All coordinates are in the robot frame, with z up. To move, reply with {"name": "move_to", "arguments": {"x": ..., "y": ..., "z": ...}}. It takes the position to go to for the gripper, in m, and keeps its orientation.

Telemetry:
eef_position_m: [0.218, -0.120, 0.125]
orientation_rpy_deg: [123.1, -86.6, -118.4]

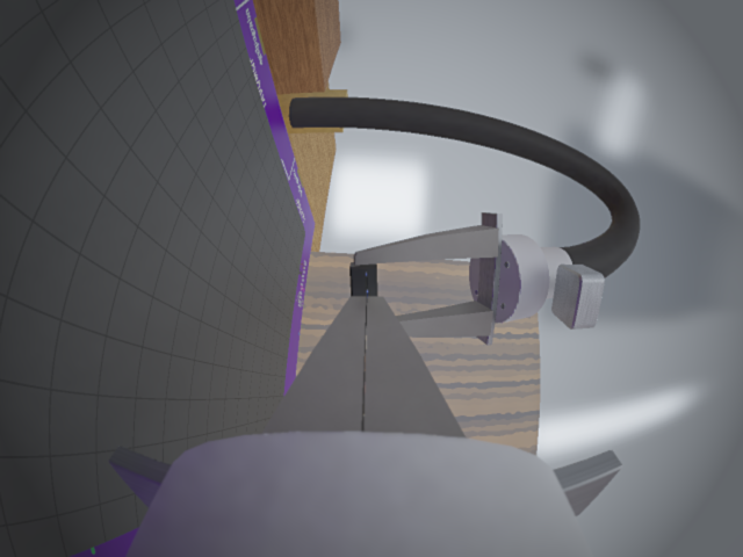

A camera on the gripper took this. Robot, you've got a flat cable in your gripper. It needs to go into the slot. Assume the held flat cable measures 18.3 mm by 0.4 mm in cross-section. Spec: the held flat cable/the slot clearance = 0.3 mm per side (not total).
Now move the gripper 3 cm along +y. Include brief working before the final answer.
Now at [0.218, -0.120, 0.125]
Move by [0.000, 0.030, 0.000]
x: 0.218 + 0.000 = 0.218
y: -0.120 + 0.030 = -0.090
z: 0.125 + 0.000 = 0.125
=> {"name": "move_to", "arguments": {"x": 0.218, "y": -0.090, "z": 0.125}}
